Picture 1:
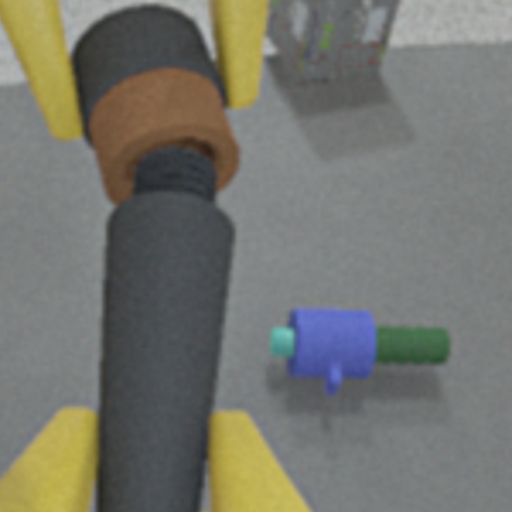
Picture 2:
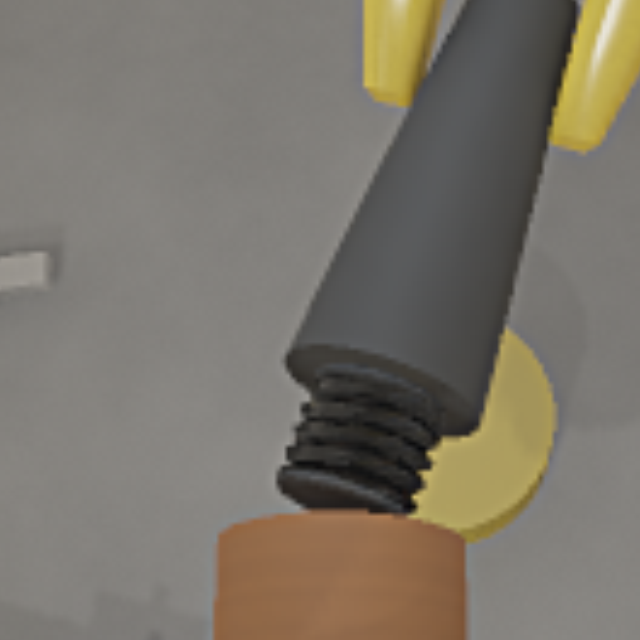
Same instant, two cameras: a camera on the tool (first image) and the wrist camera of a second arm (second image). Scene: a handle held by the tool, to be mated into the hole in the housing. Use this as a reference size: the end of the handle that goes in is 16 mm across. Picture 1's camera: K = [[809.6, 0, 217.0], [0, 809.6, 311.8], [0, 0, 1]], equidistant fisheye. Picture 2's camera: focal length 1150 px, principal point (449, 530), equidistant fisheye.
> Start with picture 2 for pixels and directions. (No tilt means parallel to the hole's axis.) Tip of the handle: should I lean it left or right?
Right.
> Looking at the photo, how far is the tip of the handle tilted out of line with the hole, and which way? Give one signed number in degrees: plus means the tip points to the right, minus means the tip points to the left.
-18°
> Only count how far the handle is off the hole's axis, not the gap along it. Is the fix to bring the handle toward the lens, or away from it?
Away from the lens, 4 mm.
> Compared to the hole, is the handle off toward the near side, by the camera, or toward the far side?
Toward the near side, 4 mm.
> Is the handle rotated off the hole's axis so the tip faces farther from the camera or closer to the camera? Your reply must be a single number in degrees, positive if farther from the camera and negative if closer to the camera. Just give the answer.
+2
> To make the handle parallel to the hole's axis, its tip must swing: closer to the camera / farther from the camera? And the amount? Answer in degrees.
Closer, 2 degrees
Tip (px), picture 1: (176, 173)
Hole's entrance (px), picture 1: (172, 172)
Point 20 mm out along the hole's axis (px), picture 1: (199, 257)
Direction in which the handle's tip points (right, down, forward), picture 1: [0.04, -0.86, 0.51]
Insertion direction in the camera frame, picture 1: [-0.26, -0.85, 0.46]
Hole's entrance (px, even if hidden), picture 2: (341, 544)
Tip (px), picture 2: (341, 508)
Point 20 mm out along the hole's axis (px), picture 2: (345, 375)
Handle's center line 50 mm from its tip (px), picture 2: (477, 131)
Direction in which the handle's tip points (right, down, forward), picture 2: [-0.30, 0.93, -0.23]
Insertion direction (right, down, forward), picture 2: [0.00, 0.97, -0.25]
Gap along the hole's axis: 3 mm
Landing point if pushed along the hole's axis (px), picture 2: (341, 536)
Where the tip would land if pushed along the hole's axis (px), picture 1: (172, 160)
